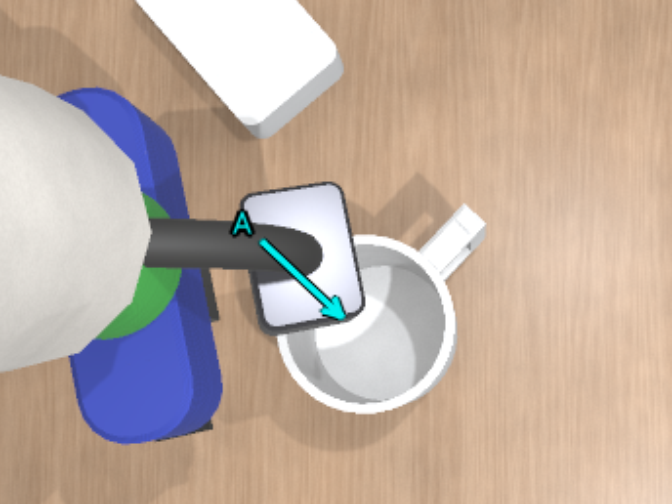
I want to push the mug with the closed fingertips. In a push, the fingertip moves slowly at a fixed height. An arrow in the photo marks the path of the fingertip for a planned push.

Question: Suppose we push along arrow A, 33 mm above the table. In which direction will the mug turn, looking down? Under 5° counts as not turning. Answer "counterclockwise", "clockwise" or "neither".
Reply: counterclockwise
